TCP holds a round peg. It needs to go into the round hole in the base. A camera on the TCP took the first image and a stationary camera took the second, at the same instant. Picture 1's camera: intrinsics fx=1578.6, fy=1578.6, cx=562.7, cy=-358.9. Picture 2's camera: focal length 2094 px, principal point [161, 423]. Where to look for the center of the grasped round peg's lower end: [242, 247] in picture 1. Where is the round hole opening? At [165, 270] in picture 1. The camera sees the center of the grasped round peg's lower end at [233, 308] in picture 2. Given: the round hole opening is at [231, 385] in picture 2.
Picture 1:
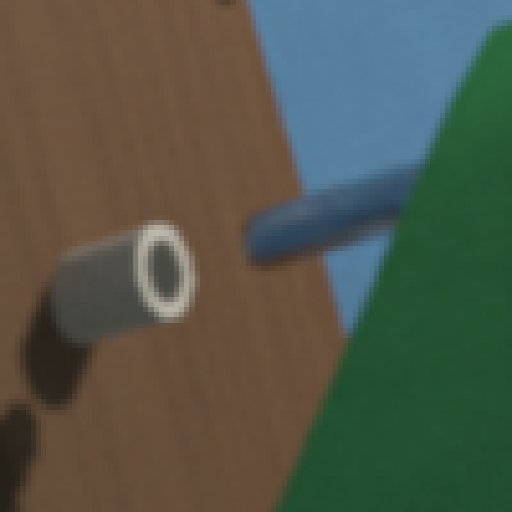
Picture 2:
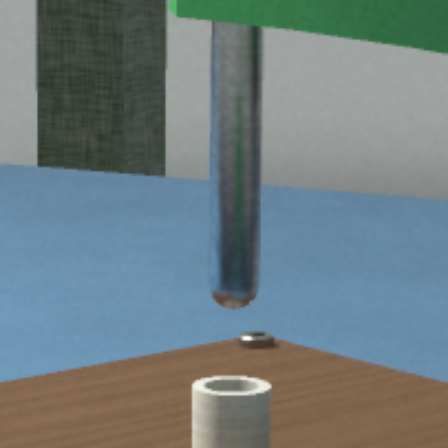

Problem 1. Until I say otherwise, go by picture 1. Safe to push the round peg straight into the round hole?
Yes. It's lined up and straight, so push it straight in.
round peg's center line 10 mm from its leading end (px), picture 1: [339, 217]
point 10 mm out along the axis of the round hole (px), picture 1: [258, 241]
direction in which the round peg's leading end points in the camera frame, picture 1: [-0.90, 0.36, 0.23]
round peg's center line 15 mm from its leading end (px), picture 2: [235, 165]
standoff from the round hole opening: 8 mm
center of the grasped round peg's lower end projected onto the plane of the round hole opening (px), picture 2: [232, 385]
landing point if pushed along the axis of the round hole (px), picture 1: [164, 271]
